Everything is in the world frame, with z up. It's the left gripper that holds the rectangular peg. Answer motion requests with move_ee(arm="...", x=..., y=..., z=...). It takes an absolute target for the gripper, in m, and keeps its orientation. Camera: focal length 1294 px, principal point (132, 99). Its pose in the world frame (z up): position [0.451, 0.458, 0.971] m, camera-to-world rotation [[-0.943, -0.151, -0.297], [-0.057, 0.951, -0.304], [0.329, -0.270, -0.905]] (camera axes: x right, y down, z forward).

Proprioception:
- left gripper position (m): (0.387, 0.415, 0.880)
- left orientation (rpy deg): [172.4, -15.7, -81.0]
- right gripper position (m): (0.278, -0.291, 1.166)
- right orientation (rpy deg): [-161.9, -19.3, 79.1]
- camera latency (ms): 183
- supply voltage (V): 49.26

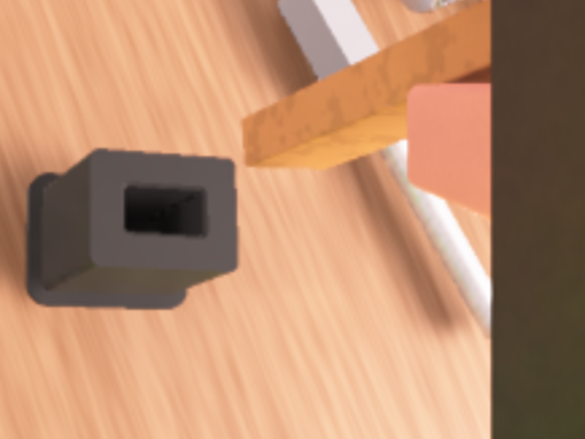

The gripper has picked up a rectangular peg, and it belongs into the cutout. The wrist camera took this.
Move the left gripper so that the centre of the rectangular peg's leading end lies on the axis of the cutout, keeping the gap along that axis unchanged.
move_ee(arm="left", x=0.392, y=0.419, z=0.880)
